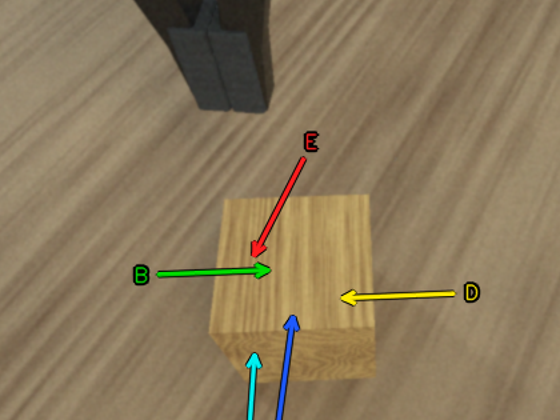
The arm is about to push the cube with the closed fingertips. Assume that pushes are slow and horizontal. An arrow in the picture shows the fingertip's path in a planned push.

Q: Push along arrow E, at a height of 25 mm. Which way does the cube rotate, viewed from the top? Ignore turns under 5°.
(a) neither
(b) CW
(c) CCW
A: c
